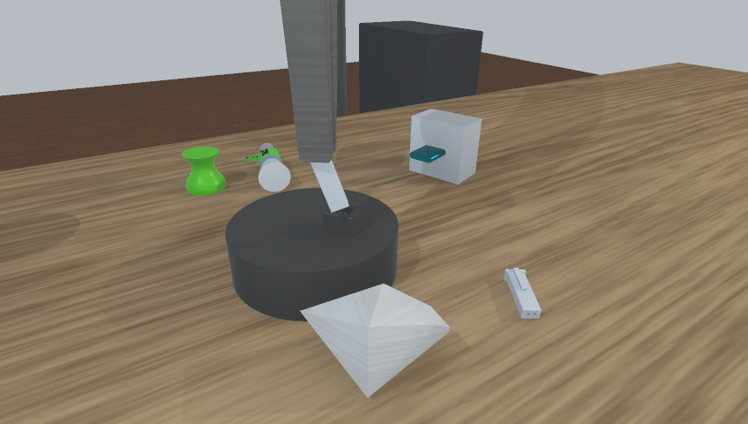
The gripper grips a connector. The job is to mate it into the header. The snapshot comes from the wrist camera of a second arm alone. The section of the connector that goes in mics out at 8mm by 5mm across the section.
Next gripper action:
Tilt the connector's tail end 18° right, pivoting on its tip. Twist it 31° clockwise, as seen from its tail end. Shift the connector 1.2 mm right and 9.0 mm to the far side. Then slide it straight in.
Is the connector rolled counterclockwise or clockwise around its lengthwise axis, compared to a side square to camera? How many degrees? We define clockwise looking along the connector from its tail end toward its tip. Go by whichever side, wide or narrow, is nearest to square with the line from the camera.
Clockwise, 5°
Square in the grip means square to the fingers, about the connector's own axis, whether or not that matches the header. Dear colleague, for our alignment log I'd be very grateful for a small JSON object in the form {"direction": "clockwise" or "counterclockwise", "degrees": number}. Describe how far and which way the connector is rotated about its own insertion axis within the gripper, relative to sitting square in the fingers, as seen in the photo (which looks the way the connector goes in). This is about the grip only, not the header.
{"direction": "counterclockwise", "degrees": 12}
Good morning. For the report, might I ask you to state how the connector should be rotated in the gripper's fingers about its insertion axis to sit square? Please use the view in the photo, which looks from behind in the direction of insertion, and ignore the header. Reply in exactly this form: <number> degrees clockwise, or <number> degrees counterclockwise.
12 degrees clockwise
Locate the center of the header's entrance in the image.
(342, 209)
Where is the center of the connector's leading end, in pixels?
(339, 207)
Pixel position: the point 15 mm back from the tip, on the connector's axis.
(327, 177)
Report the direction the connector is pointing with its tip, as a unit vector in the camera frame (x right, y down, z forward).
[0.30, 0.82, 0.49]
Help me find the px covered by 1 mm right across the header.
2.2
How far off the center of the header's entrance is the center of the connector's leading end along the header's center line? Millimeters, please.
5.9 mm
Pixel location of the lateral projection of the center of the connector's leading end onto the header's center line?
(342, 198)
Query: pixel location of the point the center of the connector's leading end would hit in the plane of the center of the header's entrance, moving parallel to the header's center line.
(340, 219)
